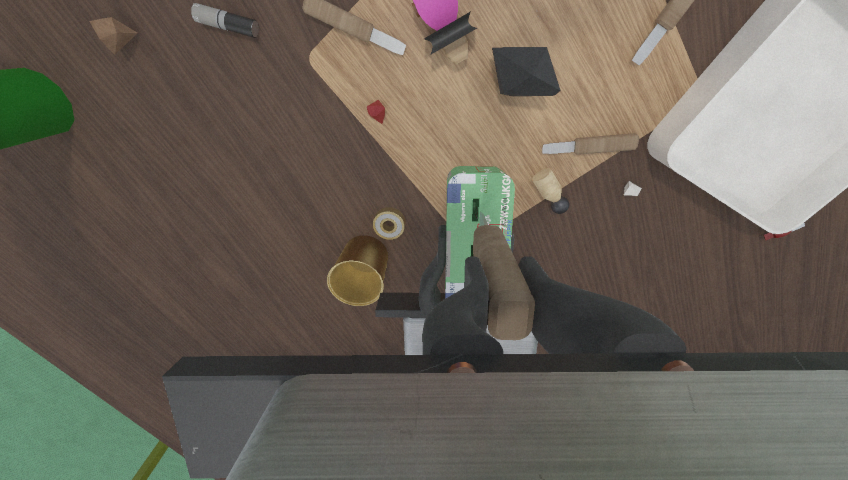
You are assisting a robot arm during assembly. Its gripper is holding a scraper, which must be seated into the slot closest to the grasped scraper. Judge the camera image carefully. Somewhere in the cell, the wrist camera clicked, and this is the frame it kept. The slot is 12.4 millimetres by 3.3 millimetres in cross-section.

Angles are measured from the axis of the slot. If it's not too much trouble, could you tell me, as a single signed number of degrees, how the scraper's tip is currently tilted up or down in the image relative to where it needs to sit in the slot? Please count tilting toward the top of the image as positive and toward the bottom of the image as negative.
+2°
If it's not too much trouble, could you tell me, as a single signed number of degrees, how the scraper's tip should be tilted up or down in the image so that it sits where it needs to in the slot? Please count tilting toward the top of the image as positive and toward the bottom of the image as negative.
-2°
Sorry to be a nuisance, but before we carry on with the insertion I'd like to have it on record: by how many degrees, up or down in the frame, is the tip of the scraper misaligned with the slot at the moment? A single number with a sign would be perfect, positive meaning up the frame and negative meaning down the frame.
+2°
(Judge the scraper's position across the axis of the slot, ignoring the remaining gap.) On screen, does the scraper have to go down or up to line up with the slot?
Up
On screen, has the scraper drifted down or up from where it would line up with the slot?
Down
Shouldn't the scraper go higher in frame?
Yes
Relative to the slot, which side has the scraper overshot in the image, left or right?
Right
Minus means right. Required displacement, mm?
1 mm
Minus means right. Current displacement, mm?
-1 mm
